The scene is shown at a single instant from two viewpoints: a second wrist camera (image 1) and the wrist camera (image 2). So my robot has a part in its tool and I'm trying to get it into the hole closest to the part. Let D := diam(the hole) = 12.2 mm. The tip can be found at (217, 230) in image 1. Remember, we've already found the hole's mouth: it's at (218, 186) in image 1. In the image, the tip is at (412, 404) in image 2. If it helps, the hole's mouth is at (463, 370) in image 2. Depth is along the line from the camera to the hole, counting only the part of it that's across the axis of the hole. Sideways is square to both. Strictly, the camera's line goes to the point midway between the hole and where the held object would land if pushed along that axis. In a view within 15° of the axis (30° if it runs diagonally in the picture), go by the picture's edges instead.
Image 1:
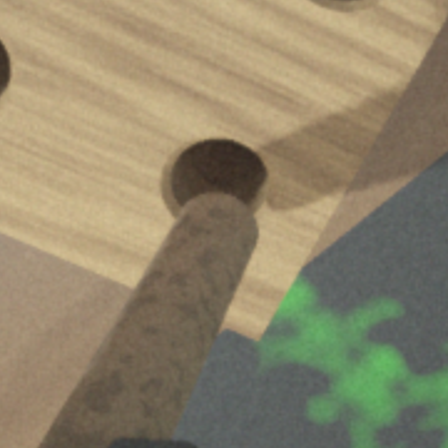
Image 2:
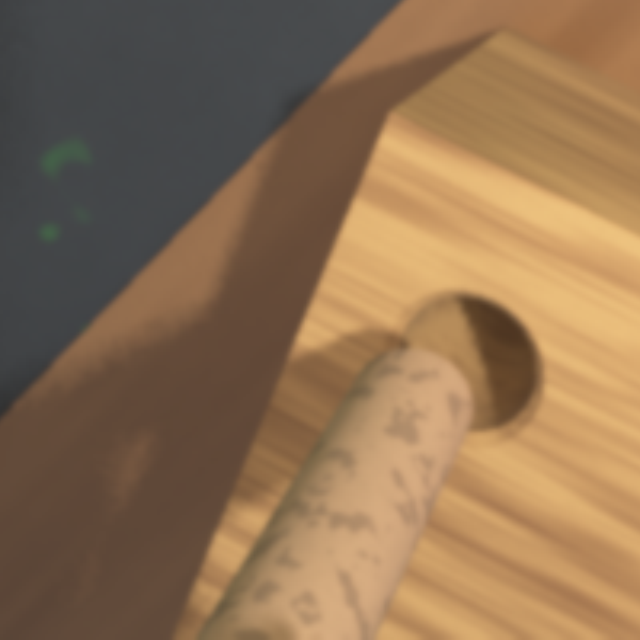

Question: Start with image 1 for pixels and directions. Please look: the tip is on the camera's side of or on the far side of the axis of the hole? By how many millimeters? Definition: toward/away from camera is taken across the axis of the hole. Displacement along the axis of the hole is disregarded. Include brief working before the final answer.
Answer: Image 1: tip at (217, 230), hole at (218, 186)
Image 2: tip at (412, 404), hole at (463, 370)
Let g be the gap along the axis, d the offset away from image 1's camera, and s the offset to the right in image 1
s ≈ 1.4 mm
In image 1 it looks 4.7 mm out along the axis: 0.54 g + 0.84 d - 0.01 s = 4.7
In image 2 it looks 4.3 mm out along the axis: 0.55 g - 0.77 d + 0.33 s = 4.3
Solving: g = 7.8 mm, d = 0.6 mm
=> Far side, 0.6 mm
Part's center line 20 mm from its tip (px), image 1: (160, 341)
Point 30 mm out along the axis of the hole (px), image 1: (164, 358)
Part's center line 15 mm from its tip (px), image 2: (351, 519)
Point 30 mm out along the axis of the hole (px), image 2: (298, 583)
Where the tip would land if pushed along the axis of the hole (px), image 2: (448, 359)
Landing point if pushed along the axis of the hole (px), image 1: (228, 193)

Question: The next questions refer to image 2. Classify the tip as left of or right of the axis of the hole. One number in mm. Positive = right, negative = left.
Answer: -1.5

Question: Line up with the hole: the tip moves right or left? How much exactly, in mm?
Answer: Right, 1.5 mm
